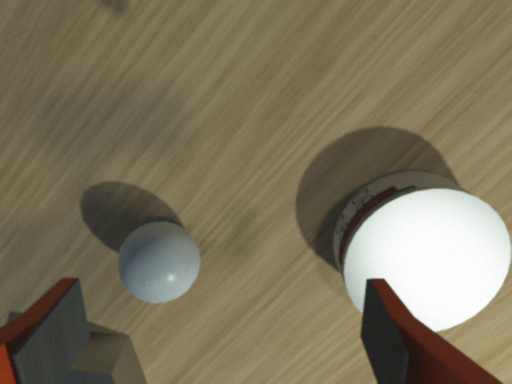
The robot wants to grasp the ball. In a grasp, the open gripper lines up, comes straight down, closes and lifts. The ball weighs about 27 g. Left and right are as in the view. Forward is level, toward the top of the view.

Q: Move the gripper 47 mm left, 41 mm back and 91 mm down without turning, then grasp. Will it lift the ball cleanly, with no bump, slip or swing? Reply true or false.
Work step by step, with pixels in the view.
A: Open fingertips: (84, 266) and (226, 266)
Their height above the table: 27 mm
Way in: clear.
The fingers overlap it by 17 mm from their tips.
Width at the pads: 42 mm
Once gripped, the pads press on it about 10° from head-on.
Weight: about 27 g
Center of mass: (159, 261), 0 mm horizontally from the middle of where it's gripped
The pads can hold that.
Answer: true
